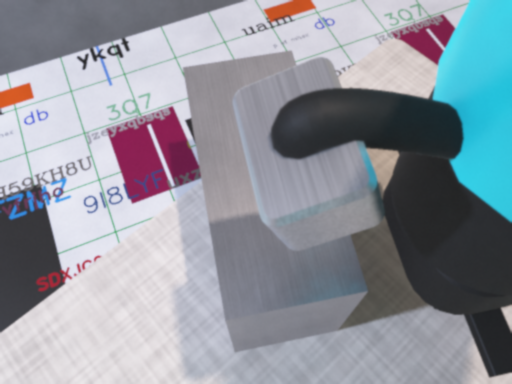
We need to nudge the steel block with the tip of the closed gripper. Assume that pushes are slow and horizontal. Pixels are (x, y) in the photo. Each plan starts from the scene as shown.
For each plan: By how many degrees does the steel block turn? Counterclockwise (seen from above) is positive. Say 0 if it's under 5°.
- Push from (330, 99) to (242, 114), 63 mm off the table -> 28
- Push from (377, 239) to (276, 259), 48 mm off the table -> -24
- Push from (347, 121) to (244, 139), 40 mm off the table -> 28
